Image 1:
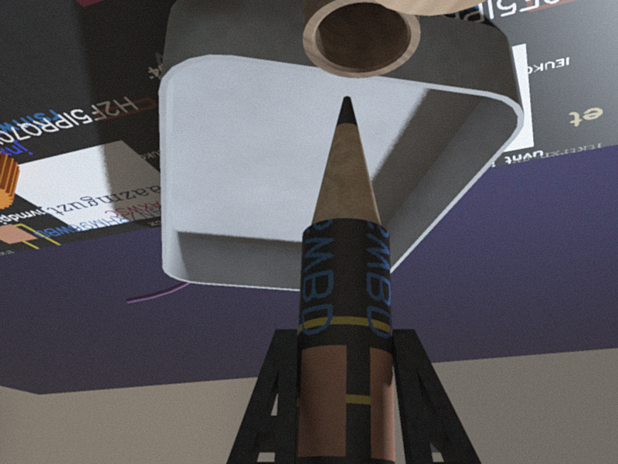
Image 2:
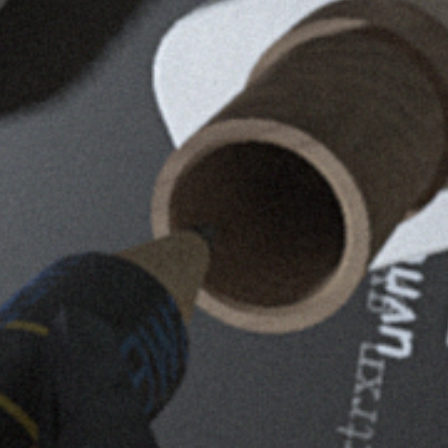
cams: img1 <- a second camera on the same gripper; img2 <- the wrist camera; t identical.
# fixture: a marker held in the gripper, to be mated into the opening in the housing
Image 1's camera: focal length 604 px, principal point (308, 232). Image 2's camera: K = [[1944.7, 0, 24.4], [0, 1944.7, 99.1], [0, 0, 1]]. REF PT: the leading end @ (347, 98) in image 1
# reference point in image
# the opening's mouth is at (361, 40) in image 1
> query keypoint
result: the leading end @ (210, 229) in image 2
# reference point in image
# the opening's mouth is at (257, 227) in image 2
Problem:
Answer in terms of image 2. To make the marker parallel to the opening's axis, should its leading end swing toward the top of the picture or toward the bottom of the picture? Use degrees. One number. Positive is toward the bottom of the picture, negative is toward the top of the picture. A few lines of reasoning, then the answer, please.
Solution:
Leading end at (210, 229)
50 mm back along its center line: (45, 395)
If it were straight, that would be at (38, 409)
The difference has a component of 15.5 px toward the top of the picture
At about 9.85 px/mm, that's 15.5 / 9.85 = 1.6 mm
Its rear end leans asin(1.6 / 50) = 2° that way, so its leading end points toward the bottom of the picture
Answer: -2

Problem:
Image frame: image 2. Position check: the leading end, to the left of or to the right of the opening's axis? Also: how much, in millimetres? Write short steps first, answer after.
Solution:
Leading end at (210, 229), opening at (257, 227)
Gap along the axis ≈ 14.3 mm
Pushed straight in, it lands at (247, 189)
Its miss has a component of 11.5 px left
Scale that way ≈ 8.0 px/mm
Offset = 11.5 / 8.0 = 1.4 mm
Answer: 1.4 mm left

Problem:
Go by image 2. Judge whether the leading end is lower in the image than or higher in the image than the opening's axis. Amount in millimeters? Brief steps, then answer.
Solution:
Leading end at (210, 229), opening at (257, 227)
Gap along the axis ≈ 14.3 mm
Pushed straight in, it lands at (247, 189)
Its miss has a component of 35.5 px toward the top of the picture
Scale that way ≈ 7.72 px/mm
Offset = 35.5 / 7.72 = 4.6 mm
Answer: 4.6 mm higher

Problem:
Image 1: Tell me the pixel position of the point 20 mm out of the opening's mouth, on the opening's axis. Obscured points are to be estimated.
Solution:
(364, 109)

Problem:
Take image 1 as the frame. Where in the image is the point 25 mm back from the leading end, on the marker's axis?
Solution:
(346, 194)

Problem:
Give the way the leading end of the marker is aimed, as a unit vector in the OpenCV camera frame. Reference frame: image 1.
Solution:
[0.03, -0.91, 0.42]

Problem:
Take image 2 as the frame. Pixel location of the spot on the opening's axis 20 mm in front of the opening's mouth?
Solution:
(205, 286)

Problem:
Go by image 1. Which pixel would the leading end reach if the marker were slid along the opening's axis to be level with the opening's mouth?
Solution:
(345, 49)

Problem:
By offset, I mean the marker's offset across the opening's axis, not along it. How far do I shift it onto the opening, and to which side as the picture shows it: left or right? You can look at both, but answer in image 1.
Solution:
3.8 mm to the right

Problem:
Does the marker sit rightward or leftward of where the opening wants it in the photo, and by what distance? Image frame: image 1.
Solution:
Leftward, 3.8 mm
